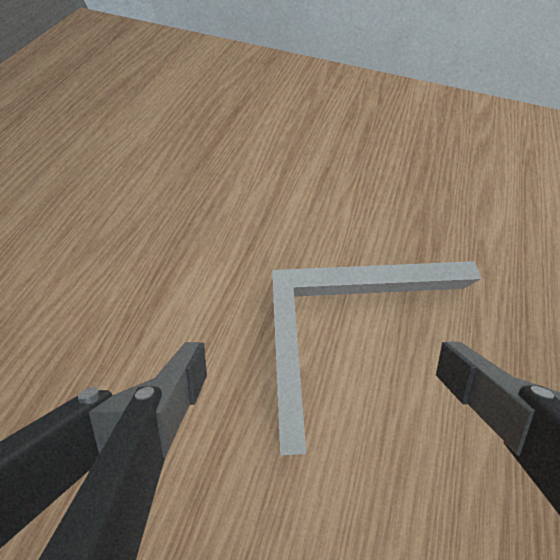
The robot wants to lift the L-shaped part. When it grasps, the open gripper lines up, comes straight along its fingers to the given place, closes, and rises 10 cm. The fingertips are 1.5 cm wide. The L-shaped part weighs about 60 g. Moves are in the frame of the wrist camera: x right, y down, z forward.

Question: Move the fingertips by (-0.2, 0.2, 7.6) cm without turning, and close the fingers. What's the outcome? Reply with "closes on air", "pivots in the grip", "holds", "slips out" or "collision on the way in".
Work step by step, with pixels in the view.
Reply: Open fingertips: (234, 328) and (368, 328)
Their height above the table: 0.7 cm
Way in: clear.
The fingers overlap it by 2.2 cm from their tips.
Width at the pads: 1.4 cm
Once gripped, the pads press on it head-on.
Weight: about 60 g
Center of mass: (340, 310)
The pads can hold that.
Answer: holds

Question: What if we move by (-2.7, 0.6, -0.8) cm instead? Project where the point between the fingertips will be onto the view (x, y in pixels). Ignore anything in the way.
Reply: (254, 381)

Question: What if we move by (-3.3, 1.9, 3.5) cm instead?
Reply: (251, 373)
